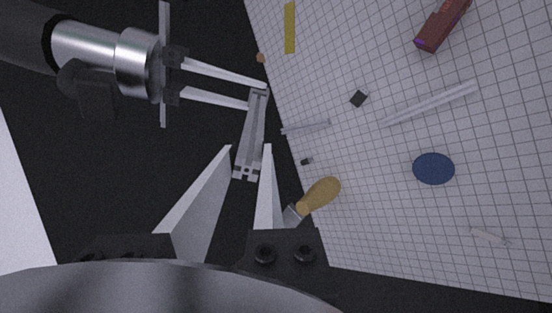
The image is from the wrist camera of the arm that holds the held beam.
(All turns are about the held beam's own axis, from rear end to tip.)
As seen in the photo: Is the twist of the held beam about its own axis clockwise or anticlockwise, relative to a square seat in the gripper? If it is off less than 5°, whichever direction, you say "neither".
clockwise
